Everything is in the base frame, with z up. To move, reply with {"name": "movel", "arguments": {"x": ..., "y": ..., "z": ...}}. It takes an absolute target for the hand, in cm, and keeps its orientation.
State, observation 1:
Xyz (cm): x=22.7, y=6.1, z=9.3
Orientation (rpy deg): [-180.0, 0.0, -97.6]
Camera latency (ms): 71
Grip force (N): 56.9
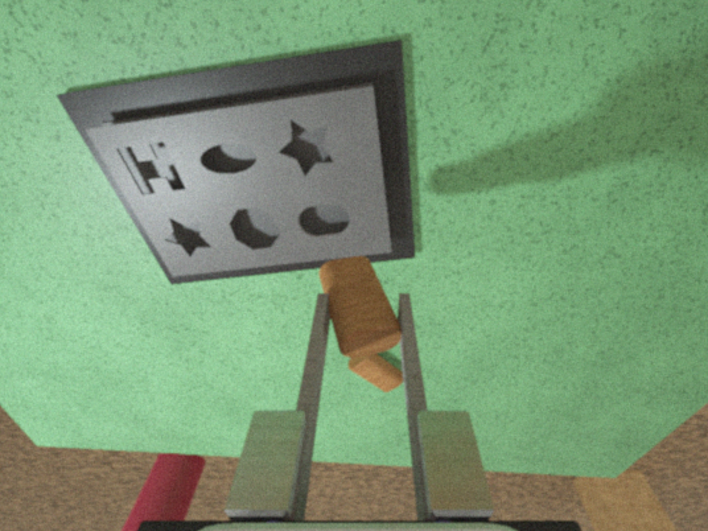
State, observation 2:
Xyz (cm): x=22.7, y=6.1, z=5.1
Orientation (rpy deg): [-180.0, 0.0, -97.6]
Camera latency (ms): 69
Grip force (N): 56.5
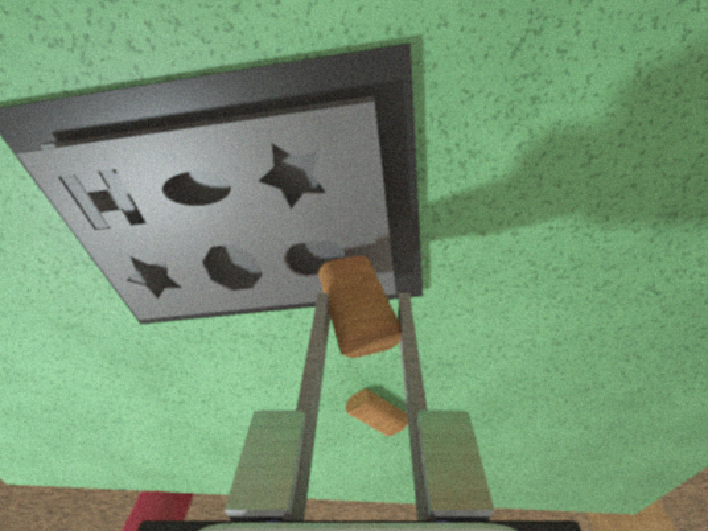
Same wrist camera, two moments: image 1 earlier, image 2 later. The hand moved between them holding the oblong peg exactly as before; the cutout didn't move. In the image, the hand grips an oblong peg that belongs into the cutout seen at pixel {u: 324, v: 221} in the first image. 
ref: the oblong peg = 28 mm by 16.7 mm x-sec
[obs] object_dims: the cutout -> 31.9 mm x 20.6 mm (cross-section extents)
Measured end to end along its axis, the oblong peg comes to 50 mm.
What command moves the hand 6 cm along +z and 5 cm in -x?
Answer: {"name": "movel", "arguments": {"x": 17.7, "y": 6.1, "z": 11.1}}

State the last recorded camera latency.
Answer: 69 ms

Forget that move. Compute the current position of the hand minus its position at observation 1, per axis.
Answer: x=0.0, y=0.0, z=-4.2

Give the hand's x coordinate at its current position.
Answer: 22.7 cm
